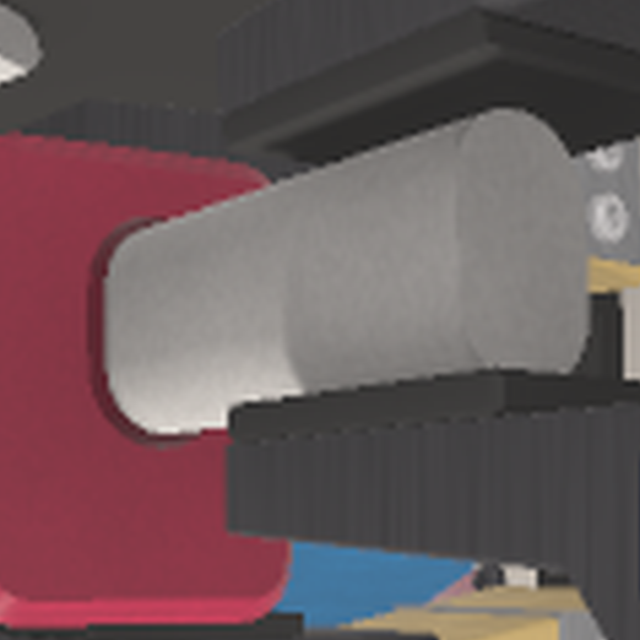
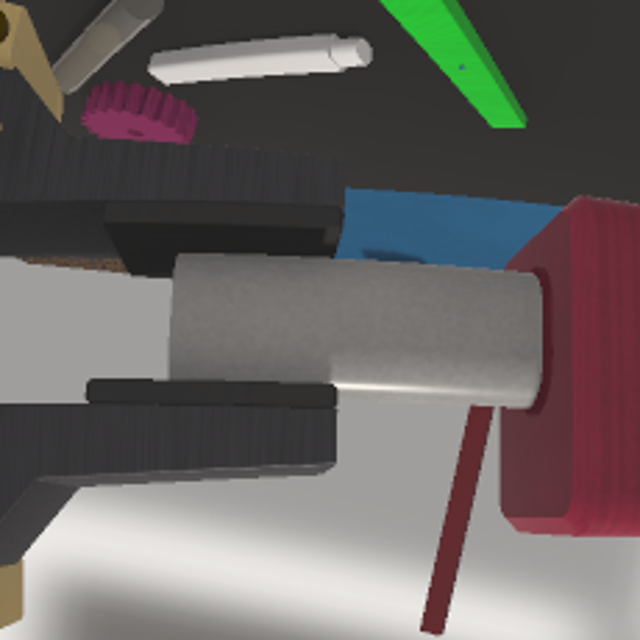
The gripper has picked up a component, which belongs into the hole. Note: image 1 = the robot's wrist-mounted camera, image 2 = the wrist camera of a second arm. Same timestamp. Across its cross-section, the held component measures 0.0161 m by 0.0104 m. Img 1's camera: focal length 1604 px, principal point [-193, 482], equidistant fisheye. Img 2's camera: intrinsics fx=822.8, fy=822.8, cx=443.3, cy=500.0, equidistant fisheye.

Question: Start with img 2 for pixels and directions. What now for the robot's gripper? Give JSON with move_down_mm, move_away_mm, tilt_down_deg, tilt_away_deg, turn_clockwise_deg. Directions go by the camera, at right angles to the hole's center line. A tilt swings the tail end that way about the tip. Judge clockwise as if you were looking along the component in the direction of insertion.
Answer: {"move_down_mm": 0.0, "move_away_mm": 0.0, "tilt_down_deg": 0, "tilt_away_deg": 0, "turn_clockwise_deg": 0}
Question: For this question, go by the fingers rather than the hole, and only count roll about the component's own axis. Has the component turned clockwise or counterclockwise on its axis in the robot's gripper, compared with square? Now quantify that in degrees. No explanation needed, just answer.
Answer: 0 degrees
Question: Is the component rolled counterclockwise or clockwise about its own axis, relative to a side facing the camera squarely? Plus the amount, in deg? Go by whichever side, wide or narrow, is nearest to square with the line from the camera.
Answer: Counterclockwise, 13 degrees
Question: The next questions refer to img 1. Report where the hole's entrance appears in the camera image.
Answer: [159, 331]
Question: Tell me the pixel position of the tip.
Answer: [164, 330]
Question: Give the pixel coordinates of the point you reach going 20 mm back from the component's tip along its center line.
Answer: [314, 295]
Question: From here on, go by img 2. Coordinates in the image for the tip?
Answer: [528, 340]
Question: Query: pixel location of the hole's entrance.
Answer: [534, 340]
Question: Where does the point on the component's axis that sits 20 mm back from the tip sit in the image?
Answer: [358, 330]
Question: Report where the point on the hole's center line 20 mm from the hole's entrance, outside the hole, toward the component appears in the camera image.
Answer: [365, 330]
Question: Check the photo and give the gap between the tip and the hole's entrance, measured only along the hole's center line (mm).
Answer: 0.8 mm
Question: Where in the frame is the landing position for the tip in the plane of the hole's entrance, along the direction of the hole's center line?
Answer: [534, 340]
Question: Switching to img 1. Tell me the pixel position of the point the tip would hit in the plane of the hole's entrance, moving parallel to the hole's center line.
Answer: [159, 331]
